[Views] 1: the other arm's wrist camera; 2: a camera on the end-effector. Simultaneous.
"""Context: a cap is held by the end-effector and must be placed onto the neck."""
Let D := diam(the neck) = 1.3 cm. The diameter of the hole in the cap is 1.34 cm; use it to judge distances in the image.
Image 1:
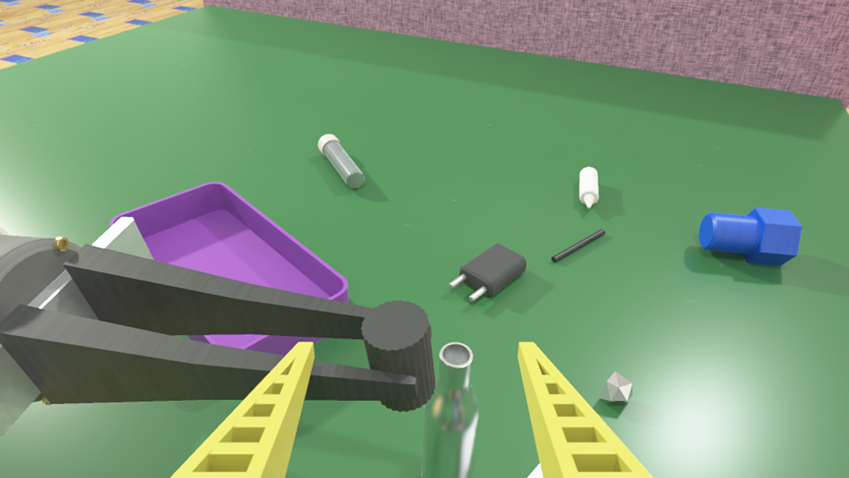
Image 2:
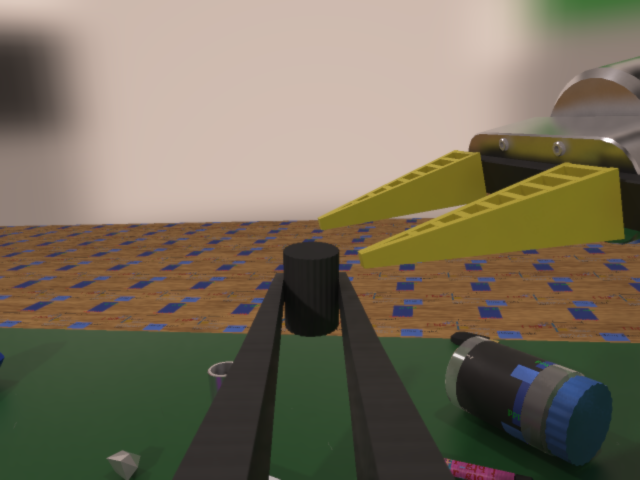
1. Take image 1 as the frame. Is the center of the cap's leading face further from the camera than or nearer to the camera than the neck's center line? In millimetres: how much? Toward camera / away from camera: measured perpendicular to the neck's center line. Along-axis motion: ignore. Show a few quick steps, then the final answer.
Image 1: lower end at (405, 385), neck at (456, 354)
Image 2: lower end at (311, 324), neck at (224, 368)
Let g be the gap along the axis, d the offset away from image 1's camera, and s the offset to the right in image 1
s ≈ -17.0 mm
In image 1 it looks -11.2 mm out along the axis: 0.67 g + 0.74 d + 0.04 s = -11.2
In image 2 it looks 31.8 mm across the axis (right is positive): -1.0 d + 0.06 s = 31.8
Solving: g = 20.5 mm, d = -32.8 mm
Final answer: Nearer, 32.8 mm
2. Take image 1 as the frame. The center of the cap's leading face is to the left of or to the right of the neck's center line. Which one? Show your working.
Lower end at (405, 385), neck at (456, 354)
Gap along the axis ≈ 20.8 mm
Pushed straight on, it lands at (405, 425)
Its miss has a component of 47.2 px to the left
Scale that way ≈ 2.78 px/mm
Offset = 47.2 / 2.78 = 17.0 mm
Final answer: Left
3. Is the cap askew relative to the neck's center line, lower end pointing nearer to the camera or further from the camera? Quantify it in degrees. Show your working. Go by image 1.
If it were straight, the cap would be seen about 39° from end-on
It's seen about 38° from end-on
Its top leans 39 - 38 = 1° nearer to the camera, so its lower end points further from the camera
Final answer: Further, 1°
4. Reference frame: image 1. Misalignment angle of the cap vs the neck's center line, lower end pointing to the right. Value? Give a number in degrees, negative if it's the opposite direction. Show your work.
Lower end at (405, 385)
20 mm back along its center line: (398, 342)
If it were straight, that would be at (405, 341)
The difference has a component of 7.3 px to the left
At about 3.43 px/mm, that's 7.3 / 3.43 = 2.1 mm
Its top leans asin(2.1 / 20) = 6° that way, so its lower end points to the right
Final answer: +6
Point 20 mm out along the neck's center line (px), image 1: (459, 316)
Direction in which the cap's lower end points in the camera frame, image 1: [0.08, 0.79, 0.61]
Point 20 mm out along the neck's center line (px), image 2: (219, 319)
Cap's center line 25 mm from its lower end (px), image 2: (311, 258)
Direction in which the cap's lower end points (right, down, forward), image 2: [0.00, 0.95, 0.31]
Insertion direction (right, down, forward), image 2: [0.05, 0.98, 0.21]
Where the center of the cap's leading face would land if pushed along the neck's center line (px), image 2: (315, 378)
